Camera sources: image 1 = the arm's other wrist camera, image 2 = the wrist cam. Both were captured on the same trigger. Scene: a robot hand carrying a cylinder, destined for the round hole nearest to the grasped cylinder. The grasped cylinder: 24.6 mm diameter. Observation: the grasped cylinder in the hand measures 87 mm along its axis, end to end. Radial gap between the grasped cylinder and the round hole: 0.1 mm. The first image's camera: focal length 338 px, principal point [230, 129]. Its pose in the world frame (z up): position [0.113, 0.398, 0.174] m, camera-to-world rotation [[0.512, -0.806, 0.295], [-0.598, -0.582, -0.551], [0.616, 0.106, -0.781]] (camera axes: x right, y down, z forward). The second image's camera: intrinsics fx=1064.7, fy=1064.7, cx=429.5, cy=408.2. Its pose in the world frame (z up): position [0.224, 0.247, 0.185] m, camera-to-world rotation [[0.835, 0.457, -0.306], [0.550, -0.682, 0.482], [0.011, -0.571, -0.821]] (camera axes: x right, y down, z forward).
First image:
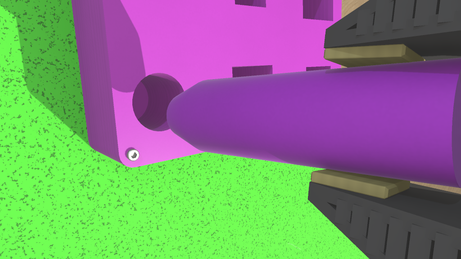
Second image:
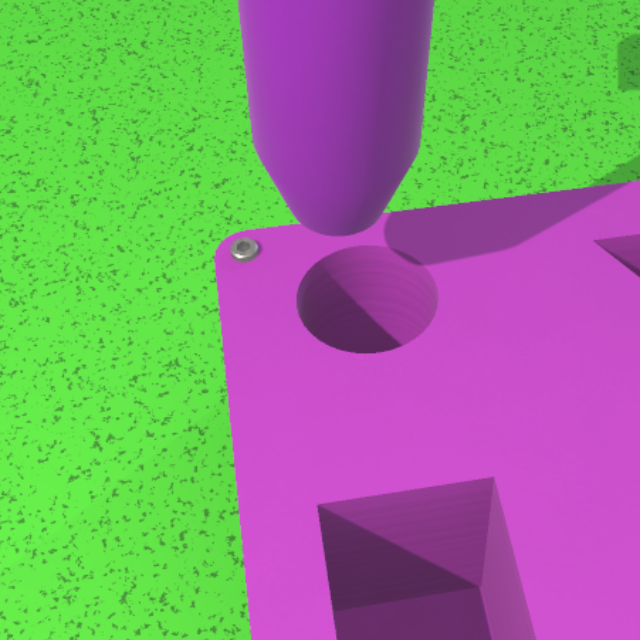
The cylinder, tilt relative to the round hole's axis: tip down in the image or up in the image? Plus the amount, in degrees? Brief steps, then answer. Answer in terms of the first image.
Tip at [184, 115]
50 mm back along its center line: [299, 118]
If it were straight, that would be at [283, 129]
The difference has a component of 12.8 px up in the image
At about 3.83 px/mm, that's 12.8 / 3.83 = 3.3 mm
Its rear end leans asin(3.3 / 50) = 4° that way, so its tip points down in the image
Answer: 4° down
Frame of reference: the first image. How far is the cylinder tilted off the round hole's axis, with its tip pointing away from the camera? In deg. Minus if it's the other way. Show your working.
If it were straight, the cylinder would be seen about 31° from end-on
It's seen about 37° from end-on
Its rear end leans 37 - 31 = 6° away from the camera, so its tip points towards the camera
Answer: -6
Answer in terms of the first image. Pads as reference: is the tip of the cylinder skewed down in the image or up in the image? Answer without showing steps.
Down
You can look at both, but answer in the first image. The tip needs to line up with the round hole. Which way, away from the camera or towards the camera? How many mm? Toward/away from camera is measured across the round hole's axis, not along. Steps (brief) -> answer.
The first image: tip at [184, 115], round hole at [160, 102]
The second image: tip at [337, 196], round hole at [367, 297]
Let g be the gap along the axis, d the offset away from the first image's camera, and s the offset downward in the first image
s ≈ 4.0 mm
In the first image it looks 9.0 mm out along the axis: 0.45 g + 0.89 d - 0.03 s = 9.0
In the second image it looks 16.1 mm out along the axis: 0.65 g - 0.75 d + 0.08 s = 16.1
Solving: g = 22.8 mm, d = -1.3 mm
Answer: 1.3 mm away
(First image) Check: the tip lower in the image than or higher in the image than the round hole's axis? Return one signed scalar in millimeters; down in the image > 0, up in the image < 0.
4.0
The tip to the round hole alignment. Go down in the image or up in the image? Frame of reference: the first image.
Up
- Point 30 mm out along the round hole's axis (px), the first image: [198, 106]
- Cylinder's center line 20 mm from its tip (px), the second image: [336, 105]
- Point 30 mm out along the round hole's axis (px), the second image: [360, 167]
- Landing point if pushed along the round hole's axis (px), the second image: [345, 291]
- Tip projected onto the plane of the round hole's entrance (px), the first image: [156, 111]
